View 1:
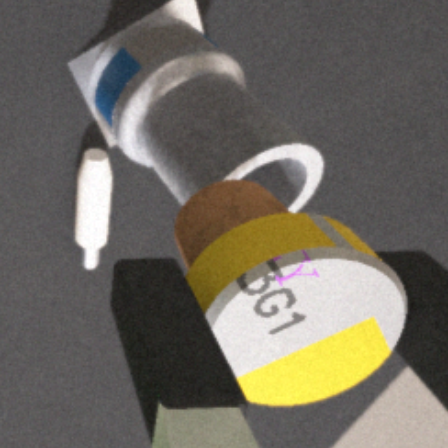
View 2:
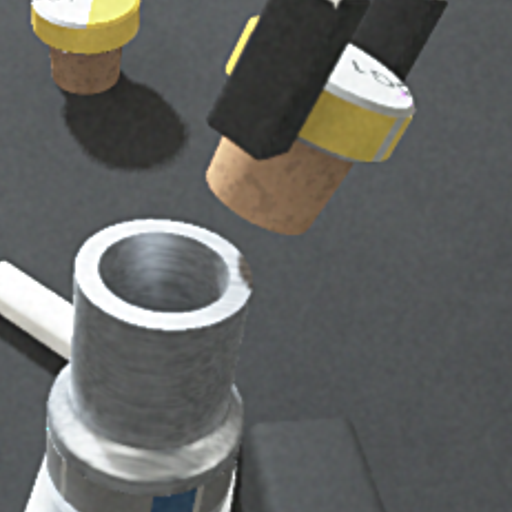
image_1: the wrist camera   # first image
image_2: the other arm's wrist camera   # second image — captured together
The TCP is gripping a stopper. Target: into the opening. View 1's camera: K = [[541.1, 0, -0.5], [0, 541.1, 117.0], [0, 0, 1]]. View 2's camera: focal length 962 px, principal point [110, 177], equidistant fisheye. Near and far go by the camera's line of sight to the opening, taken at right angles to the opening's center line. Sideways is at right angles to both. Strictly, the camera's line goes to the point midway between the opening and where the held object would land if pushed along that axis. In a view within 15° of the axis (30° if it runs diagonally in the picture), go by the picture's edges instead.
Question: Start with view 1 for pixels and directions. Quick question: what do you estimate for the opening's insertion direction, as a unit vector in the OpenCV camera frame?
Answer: [-0.28, -0.58, 0.77]
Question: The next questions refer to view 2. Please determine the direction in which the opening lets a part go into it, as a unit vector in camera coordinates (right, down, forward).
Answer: [-0.06, 0.85, 0.53]
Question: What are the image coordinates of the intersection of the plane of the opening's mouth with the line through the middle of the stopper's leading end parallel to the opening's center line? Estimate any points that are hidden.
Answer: [251, 241]
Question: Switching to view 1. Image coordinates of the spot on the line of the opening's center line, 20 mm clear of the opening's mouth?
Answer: [340, 280]
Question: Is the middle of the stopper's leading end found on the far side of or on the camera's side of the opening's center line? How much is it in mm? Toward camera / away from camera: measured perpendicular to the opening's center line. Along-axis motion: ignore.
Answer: 14.4 mm to the camera's side
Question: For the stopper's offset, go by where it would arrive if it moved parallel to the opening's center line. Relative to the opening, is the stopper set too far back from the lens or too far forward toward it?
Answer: Too far forward toward the lens, 14.4 mm.
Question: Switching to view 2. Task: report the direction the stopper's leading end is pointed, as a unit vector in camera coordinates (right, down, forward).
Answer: [-0.39, 0.81, 0.44]
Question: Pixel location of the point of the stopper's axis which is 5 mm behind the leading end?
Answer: [274, 172]
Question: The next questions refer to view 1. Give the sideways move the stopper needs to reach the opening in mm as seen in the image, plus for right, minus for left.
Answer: +7.9 mm
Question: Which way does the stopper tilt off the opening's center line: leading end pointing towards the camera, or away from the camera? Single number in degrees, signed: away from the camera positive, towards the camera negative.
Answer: 19.4
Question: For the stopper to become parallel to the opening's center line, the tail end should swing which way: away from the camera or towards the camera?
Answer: Away
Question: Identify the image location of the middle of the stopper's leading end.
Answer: [225, 224]
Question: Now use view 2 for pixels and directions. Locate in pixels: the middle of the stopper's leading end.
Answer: [258, 198]
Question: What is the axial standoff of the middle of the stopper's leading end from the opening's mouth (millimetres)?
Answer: 8.0
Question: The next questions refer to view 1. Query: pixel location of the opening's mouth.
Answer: [262, 197]
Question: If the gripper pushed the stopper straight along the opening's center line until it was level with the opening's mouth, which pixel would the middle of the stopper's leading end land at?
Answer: [199, 191]
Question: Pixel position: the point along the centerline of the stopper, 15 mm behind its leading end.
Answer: [268, 284]
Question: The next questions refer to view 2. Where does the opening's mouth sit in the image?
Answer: [164, 270]
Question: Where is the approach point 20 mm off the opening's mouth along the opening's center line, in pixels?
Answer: [178, 154]
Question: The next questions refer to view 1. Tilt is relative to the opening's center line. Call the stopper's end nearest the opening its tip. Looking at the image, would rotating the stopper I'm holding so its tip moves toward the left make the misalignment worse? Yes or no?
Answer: No
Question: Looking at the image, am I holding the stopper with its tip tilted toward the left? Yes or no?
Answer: No
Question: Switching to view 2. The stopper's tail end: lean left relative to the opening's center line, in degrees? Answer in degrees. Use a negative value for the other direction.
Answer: -18.5
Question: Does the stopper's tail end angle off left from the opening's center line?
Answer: No
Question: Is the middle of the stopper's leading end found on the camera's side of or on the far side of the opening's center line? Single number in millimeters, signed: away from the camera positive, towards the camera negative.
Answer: 10.7
